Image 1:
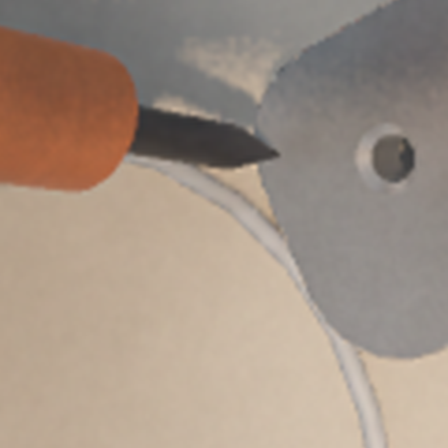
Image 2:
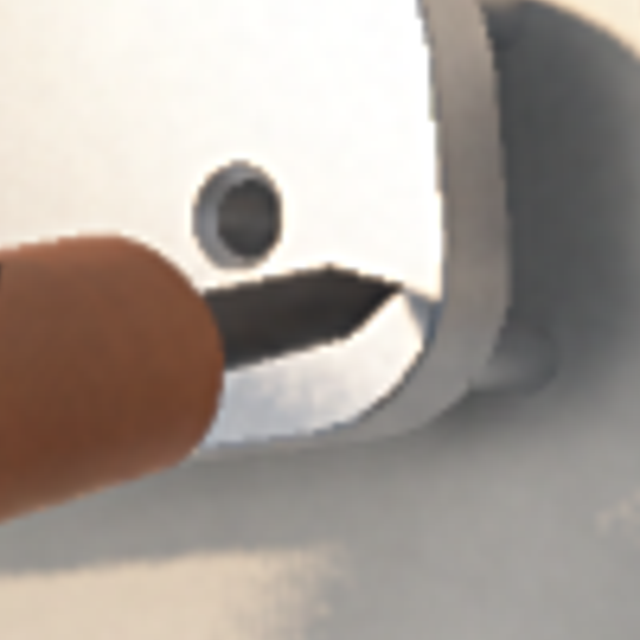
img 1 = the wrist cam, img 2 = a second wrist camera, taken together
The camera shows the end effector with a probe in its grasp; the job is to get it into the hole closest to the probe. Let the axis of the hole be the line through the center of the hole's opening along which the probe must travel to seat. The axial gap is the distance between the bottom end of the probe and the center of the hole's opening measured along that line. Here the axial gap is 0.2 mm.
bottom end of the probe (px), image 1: [276, 155]
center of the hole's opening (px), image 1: [387, 159]
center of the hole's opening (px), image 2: [238, 217]
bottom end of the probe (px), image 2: [398, 286]
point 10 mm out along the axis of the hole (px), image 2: [132, 199]
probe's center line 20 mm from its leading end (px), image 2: [204, 333]
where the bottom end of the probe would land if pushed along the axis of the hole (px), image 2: [400, 286]
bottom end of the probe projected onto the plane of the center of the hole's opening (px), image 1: [277, 155]
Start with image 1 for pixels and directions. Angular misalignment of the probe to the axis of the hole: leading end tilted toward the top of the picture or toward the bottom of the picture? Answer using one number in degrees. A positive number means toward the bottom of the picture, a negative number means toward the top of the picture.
12
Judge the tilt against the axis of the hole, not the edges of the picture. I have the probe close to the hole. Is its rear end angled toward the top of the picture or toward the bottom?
Top
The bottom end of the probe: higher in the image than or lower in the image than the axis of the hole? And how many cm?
higher, 0.2 cm
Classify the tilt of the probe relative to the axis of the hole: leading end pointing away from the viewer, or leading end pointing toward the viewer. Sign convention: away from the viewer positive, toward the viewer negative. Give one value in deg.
-5
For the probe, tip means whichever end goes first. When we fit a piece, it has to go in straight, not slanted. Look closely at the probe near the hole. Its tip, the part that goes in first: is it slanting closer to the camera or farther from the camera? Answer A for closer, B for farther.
A
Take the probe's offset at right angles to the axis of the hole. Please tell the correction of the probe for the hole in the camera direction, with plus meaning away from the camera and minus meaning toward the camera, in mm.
-14 mm
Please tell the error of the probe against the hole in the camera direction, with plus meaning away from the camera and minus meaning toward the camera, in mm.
+14 mm
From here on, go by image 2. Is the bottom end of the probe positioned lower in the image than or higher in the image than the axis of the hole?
lower
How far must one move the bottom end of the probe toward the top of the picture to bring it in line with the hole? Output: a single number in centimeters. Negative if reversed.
0.3
